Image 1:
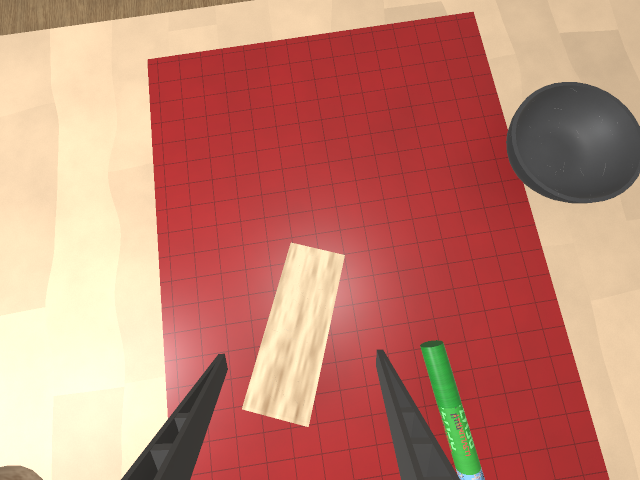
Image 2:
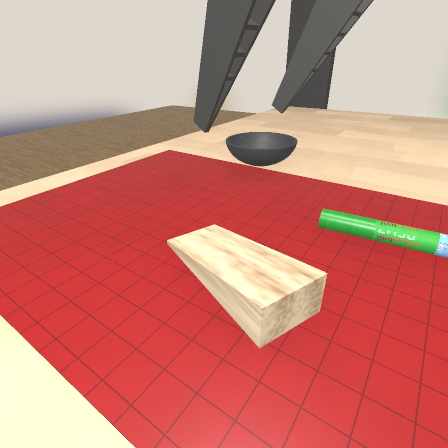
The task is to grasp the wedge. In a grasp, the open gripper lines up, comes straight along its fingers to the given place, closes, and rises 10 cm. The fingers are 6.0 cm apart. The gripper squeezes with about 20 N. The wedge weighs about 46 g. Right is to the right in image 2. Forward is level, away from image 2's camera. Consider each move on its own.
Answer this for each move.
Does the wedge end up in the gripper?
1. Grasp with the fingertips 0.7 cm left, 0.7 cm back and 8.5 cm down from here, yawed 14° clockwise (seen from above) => Yes
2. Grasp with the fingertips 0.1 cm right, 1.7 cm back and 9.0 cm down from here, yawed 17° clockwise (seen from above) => Yes
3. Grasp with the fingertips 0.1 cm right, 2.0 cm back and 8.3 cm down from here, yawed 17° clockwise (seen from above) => Yes
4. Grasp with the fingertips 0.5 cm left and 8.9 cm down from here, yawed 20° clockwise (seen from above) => Yes
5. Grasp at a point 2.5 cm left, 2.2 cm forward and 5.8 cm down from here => No
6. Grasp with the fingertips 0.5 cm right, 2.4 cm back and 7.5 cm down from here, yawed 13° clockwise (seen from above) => No
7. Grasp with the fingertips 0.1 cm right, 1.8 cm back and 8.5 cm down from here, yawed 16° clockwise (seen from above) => Yes
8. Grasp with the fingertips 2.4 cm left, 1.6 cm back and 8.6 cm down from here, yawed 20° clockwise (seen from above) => No
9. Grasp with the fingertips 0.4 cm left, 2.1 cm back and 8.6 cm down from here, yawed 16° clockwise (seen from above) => Yes
